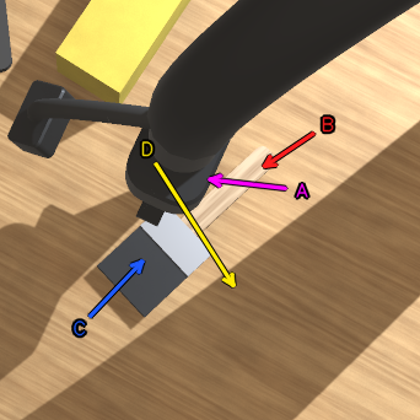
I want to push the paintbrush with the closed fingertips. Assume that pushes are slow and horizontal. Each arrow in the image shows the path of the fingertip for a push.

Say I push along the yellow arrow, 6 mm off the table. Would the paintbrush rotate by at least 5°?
Yes
